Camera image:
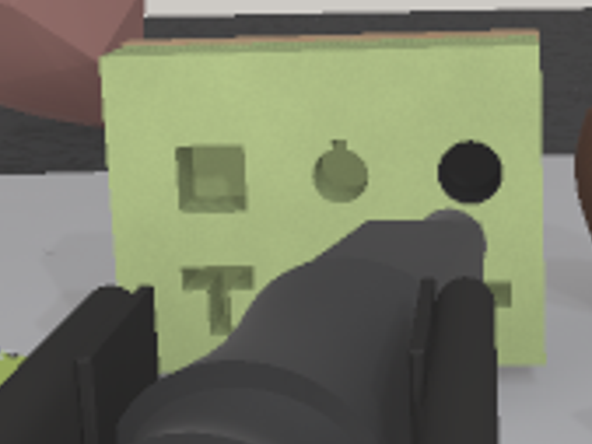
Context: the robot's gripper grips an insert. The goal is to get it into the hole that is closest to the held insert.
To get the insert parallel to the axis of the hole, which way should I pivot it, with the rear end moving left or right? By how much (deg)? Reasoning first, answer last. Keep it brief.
Tip at [451, 243]
50 mm back along its center line: [344, 372]
If it were straight, that would be at [439, 360]
The difference has a component of 95.5 px left
At about 9.99 px/mm, that's 95.5 / 9.99 = 9.6 mm
Its rear end leans asin(9.6 / 50) = 11° that way, so its tip points right
=> 11 degrees right
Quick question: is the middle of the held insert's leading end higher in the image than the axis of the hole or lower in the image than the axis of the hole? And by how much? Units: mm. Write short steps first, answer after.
Tip at [451, 243], hole at [470, 172]
Gap along the axis ≈ 59.6 mm
Pushed straight in, it lands at [460, 161]
Its miss has a component of 10.9 px up in the image
Scale that way ≈ 5.69 px/mm
Offset = 10.9 / 5.69 = 1.9 mm
=> 1.9 mm higher
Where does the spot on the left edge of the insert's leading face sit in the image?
[417, 241]
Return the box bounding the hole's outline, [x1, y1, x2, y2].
[439, 142, 500, 202]
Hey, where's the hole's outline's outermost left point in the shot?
[439, 172]
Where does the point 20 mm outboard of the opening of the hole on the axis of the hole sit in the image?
[468, 196]
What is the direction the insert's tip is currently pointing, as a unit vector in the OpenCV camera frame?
[0.21, -0.22, 0.95]
